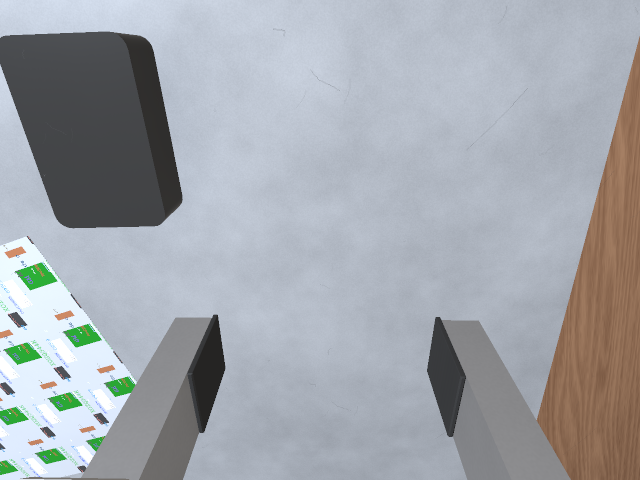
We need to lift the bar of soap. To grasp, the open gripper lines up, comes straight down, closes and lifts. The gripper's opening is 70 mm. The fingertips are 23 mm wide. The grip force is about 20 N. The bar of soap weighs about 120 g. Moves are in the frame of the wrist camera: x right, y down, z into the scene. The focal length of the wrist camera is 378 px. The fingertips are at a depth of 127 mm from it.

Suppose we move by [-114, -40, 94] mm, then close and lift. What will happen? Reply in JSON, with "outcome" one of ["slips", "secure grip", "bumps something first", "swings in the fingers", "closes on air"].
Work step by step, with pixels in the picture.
Open fingertips: [68, 229] and [187, 230]
Their height above the table: 12 mm
Way in: clear.
The fingers overlap it by 15 mm from their tips.
They meet a corner or a slope.
That's too steep for friction to hold.
Answer: {"outcome": "slips"}

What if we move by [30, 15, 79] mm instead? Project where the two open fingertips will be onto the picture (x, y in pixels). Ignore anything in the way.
[314, 329] and [443, 331]

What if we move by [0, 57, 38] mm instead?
[243, 449] and [404, 452]

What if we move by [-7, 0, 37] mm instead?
[229, 318] and [390, 320]

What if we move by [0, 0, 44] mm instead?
[247, 315] and [402, 316]
